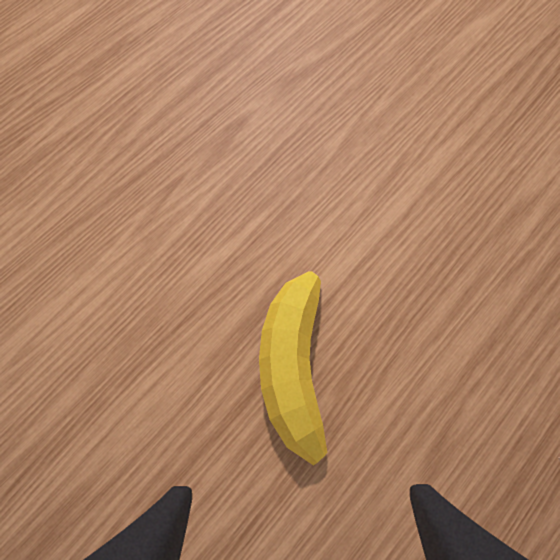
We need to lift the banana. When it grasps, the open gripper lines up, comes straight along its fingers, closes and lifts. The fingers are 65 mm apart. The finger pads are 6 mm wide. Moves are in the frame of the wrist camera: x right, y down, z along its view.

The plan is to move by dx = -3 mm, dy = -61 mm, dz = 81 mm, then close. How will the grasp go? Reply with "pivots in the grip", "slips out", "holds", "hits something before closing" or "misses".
misses
